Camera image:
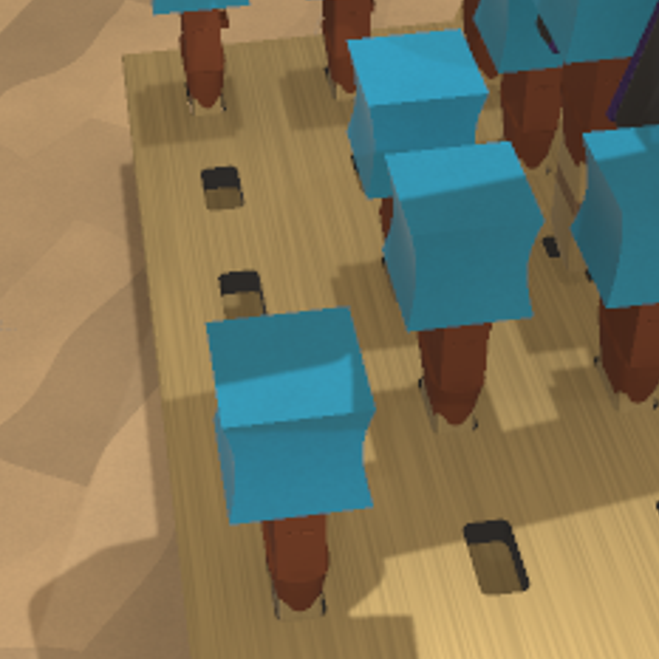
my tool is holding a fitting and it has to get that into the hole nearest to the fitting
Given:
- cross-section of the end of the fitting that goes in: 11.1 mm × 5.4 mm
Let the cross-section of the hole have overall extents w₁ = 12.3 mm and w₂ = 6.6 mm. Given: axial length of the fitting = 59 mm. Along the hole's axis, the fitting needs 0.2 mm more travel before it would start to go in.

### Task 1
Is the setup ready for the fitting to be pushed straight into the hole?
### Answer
Yes. It's lined up and straight, so push it straight in.
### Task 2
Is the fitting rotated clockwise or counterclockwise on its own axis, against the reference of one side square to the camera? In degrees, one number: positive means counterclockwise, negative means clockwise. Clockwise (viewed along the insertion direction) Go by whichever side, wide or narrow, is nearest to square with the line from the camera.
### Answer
21
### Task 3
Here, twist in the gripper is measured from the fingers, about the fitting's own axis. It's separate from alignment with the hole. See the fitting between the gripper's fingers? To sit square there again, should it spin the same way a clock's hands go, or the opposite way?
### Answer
It should spin the opposite way to a clock's hands, by 9°.
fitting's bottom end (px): [572, 259]
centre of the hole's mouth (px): [570, 258]
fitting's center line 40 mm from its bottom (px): [604, 41]
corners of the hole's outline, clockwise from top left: [539, 237], [579, 232], [601, 280], [560, 285]
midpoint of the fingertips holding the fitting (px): [596, 86]
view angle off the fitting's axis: 51°
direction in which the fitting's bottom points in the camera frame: [0.04, 0.72, 0.69]
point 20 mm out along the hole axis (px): [584, 156]
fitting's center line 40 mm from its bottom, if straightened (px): [602, 40]
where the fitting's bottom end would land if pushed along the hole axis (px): [572, 260]
